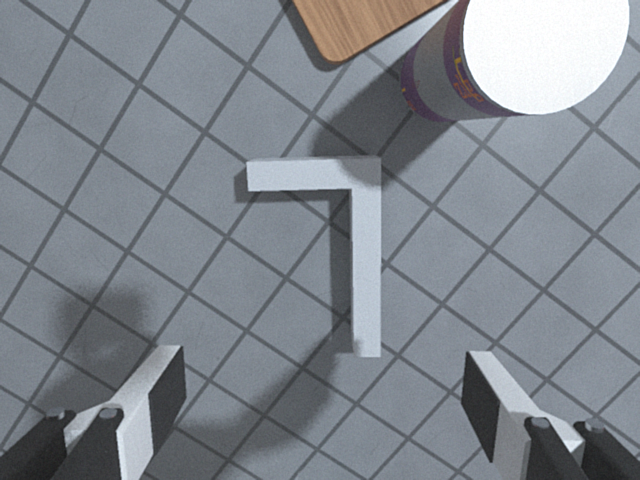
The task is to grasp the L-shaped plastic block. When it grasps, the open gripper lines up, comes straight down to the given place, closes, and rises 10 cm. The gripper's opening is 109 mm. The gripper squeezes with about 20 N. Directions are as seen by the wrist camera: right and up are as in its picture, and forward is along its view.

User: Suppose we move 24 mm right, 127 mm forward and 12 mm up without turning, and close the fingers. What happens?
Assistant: It's held firmly, and lifts cleanly.

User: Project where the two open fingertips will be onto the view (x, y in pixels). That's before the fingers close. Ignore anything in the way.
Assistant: (277, 298) and (437, 301)

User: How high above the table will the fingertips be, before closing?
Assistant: 9 mm

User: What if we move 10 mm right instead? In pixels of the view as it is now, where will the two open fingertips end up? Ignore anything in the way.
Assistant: (211, 372) and (488, 377)

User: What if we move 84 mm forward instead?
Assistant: (229, 329) and (416, 332)
